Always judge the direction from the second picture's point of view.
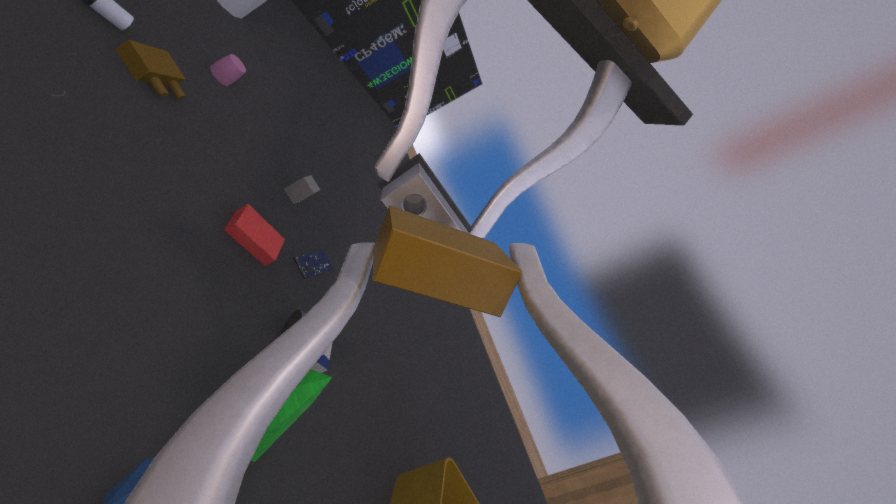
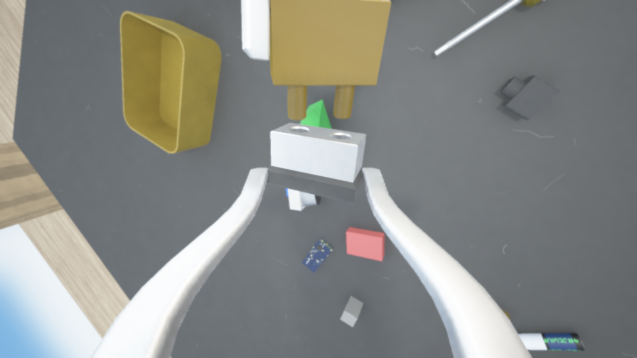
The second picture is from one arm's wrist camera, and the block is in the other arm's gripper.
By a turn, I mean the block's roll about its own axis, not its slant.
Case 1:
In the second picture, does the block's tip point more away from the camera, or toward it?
away

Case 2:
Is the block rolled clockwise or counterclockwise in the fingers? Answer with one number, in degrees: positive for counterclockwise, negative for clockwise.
-22
